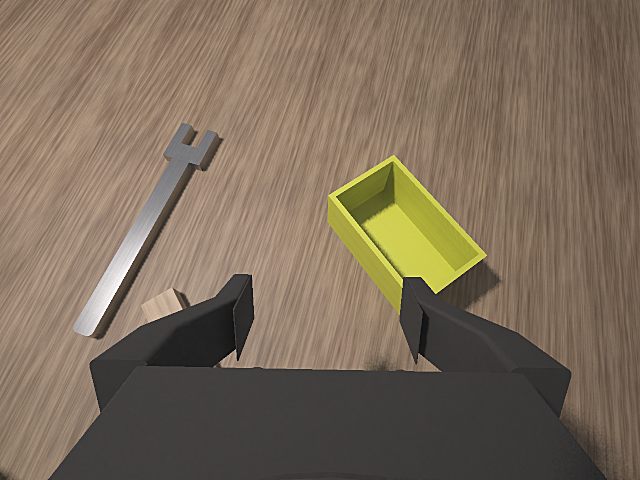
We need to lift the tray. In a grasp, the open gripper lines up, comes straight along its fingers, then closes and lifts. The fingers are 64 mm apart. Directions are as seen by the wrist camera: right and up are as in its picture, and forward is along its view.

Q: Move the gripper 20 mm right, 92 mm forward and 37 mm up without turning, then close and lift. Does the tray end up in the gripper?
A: No.

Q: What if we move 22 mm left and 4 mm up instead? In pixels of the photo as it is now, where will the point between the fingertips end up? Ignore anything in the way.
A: (275, 289)

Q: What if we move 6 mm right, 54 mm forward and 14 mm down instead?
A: (334, 305)

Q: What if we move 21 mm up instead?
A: (327, 249)

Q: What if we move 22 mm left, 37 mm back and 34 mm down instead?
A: (262, 421)

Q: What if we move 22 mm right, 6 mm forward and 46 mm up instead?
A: (374, 194)

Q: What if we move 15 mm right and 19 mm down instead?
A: (361, 340)
